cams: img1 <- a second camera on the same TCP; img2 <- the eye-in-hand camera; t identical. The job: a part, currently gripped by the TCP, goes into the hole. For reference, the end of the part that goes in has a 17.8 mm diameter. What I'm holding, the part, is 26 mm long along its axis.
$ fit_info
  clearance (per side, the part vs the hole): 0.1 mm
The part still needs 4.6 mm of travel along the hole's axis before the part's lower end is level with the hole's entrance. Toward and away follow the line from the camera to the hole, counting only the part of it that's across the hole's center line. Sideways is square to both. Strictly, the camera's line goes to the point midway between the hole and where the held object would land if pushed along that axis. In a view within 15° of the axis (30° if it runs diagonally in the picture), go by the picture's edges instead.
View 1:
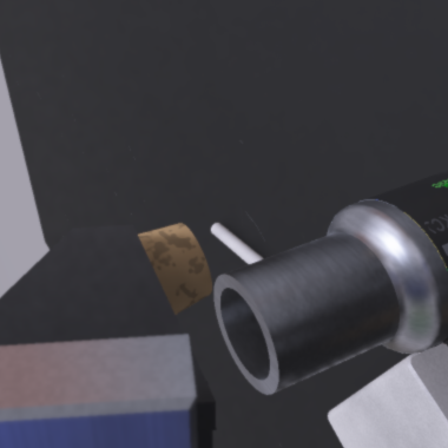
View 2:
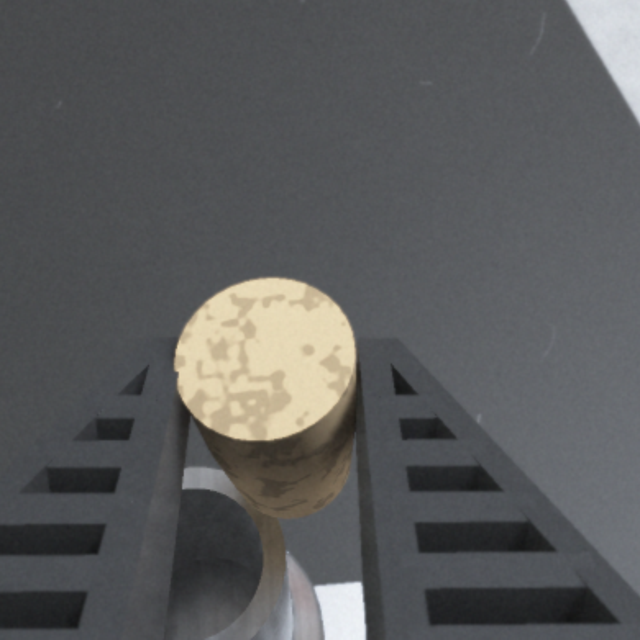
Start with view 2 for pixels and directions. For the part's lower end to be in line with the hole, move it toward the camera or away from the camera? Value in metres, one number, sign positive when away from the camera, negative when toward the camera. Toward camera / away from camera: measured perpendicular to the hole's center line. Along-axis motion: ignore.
-0.008
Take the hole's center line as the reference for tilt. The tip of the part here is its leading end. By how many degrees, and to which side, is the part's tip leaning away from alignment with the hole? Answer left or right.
4 degrees, right
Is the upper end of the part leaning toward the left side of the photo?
Yes
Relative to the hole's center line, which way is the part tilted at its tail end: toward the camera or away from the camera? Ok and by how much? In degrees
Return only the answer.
away, 1 degree
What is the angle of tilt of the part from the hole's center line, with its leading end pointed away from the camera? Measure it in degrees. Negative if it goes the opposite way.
-1
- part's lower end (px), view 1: (193, 258)
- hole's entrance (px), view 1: (243, 333)
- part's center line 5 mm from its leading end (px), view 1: (170, 268)
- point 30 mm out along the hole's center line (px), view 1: (97, 393)
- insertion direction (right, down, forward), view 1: [0.92, -0.26, 0.31]
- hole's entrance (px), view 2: (188, 561)
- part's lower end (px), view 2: (291, 458)
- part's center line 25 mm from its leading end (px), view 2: (266, 360)
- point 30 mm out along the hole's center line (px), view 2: (154, 459)
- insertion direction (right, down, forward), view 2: [0.00, 0.65, 0.76]
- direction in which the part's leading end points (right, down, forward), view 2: [0.07, 0.65, 0.76]
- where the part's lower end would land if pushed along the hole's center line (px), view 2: (292, 473)
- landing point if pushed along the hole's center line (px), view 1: (214, 251)
